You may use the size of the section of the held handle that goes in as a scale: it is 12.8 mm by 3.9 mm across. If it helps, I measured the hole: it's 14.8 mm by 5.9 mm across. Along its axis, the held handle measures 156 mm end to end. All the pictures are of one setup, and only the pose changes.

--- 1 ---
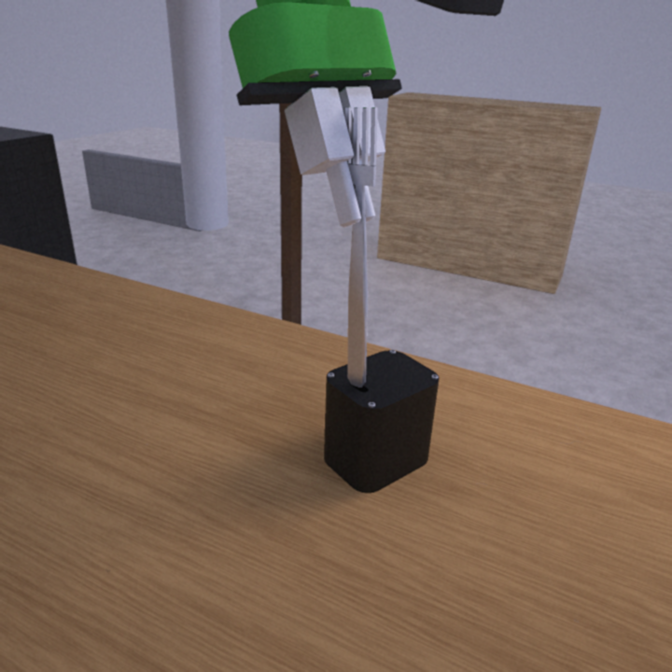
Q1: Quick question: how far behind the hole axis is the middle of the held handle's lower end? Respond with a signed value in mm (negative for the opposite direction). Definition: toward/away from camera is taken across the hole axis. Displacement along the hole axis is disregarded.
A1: -1
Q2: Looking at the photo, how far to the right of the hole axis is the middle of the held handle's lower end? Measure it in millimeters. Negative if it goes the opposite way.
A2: -2
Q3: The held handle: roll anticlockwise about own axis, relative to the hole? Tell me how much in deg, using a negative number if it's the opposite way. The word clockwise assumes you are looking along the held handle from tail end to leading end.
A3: +14
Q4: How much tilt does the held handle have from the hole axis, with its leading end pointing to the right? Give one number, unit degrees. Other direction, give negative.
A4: +2
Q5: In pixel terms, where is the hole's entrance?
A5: x=358, y=386

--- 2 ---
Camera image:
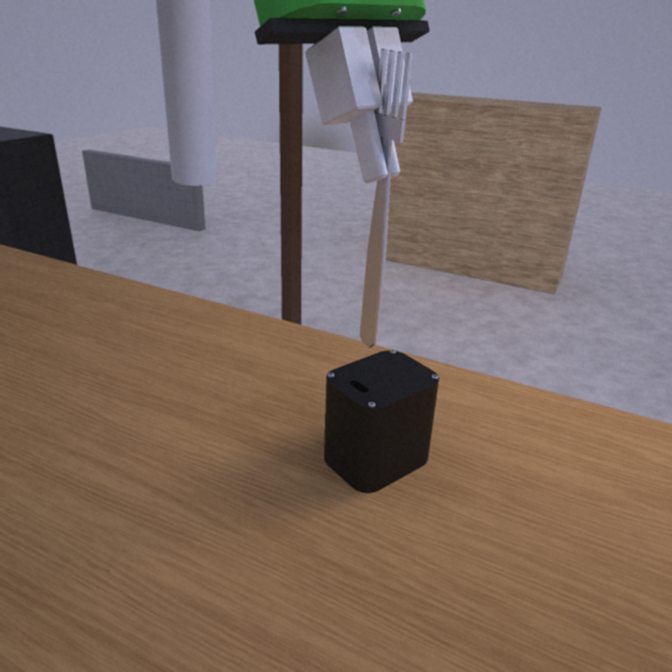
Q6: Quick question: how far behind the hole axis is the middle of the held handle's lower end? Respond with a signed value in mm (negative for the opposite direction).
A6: +3
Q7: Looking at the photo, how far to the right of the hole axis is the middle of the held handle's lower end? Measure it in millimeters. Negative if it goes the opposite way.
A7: +3
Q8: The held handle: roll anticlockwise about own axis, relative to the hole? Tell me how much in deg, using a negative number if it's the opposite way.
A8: +2
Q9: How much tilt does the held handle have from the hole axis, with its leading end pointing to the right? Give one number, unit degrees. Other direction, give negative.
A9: -2
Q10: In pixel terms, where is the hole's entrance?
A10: x=358, y=386

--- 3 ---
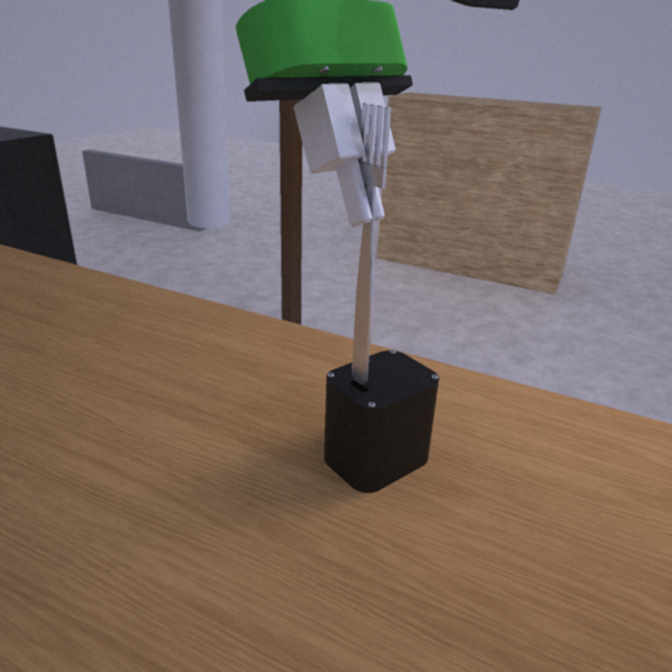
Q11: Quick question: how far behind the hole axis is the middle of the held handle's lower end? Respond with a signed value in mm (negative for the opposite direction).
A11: 0
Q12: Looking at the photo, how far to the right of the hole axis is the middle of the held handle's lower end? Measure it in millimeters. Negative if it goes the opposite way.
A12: 0
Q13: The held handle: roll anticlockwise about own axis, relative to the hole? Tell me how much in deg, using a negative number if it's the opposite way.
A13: 0
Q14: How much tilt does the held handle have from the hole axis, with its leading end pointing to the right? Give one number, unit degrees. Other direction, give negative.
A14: 0
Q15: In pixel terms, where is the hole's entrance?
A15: x=358, y=386

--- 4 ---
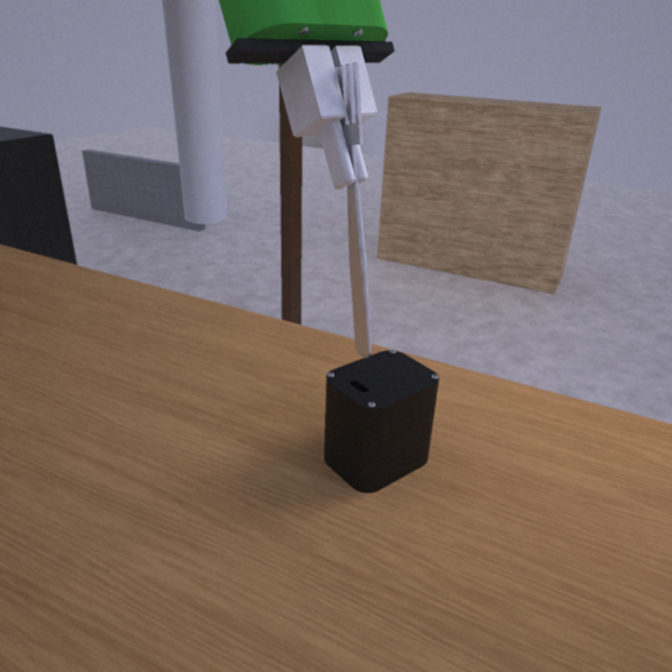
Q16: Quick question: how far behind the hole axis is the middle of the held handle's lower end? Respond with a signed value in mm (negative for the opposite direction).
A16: -1
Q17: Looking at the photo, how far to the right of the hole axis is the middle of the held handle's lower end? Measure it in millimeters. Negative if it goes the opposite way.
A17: +2
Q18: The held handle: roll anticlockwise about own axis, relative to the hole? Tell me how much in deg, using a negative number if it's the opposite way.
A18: 0
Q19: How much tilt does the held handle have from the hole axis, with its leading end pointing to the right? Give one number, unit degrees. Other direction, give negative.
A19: +7
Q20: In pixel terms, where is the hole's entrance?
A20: x=358, y=386

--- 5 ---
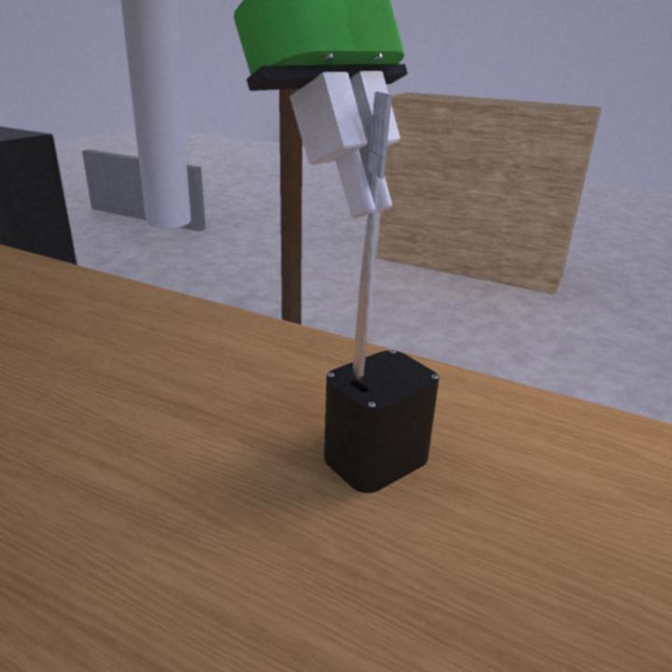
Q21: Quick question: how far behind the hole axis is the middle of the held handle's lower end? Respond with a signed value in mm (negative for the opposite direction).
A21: -3
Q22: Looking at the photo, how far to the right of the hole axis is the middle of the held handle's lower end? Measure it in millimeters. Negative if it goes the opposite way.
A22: -1
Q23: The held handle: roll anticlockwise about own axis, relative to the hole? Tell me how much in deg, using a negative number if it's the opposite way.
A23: -22
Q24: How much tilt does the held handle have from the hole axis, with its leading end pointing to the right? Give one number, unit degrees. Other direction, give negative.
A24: -1
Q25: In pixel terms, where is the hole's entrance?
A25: x=358, y=386

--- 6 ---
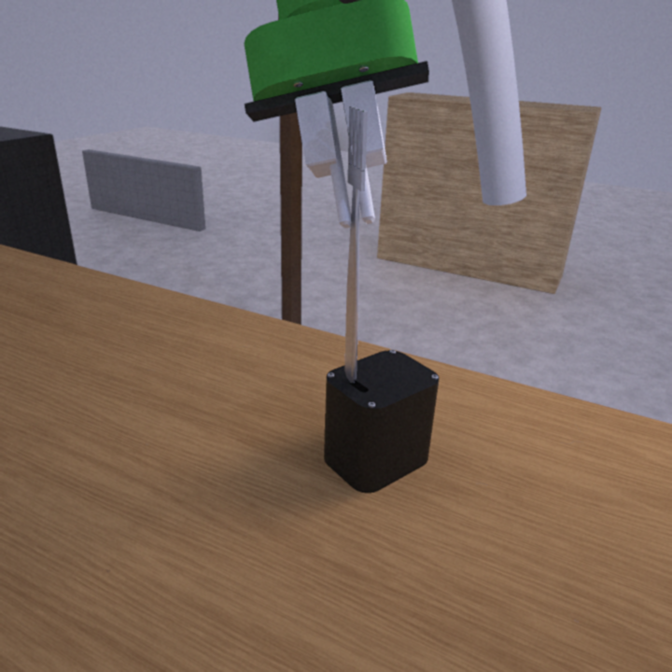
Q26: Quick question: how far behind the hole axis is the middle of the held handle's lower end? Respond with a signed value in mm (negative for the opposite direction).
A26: +5
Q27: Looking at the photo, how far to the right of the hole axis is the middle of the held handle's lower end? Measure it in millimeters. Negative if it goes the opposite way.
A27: -5
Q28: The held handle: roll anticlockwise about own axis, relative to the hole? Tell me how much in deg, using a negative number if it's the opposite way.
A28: -17
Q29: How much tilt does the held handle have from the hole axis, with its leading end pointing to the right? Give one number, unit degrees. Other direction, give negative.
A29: +1
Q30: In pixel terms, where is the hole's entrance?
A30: x=358, y=386

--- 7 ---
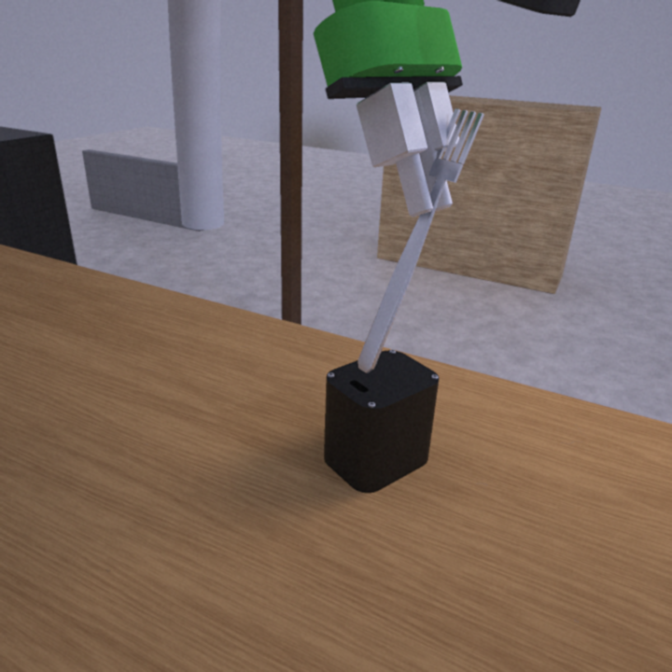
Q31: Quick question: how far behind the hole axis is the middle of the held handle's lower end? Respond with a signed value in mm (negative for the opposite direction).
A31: -1
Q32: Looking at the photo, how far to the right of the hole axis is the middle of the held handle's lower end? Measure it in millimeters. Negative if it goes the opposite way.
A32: +2
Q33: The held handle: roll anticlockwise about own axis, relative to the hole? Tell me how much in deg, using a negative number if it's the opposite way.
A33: +3
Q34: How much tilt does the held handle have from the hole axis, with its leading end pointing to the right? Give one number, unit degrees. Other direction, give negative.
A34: -18
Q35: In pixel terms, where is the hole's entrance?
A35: x=358, y=386

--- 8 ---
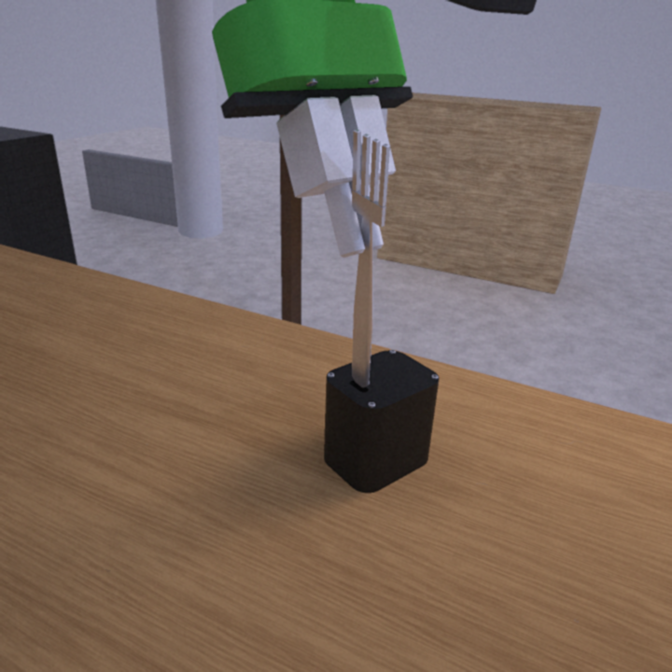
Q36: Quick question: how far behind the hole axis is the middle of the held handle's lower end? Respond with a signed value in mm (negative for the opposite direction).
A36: -6
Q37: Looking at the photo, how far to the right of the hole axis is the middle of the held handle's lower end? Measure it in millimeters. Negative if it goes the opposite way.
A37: +1
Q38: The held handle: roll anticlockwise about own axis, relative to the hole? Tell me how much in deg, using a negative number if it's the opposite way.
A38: +5
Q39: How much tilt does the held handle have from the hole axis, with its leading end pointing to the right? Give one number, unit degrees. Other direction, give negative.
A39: +1
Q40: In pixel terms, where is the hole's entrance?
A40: x=358, y=386
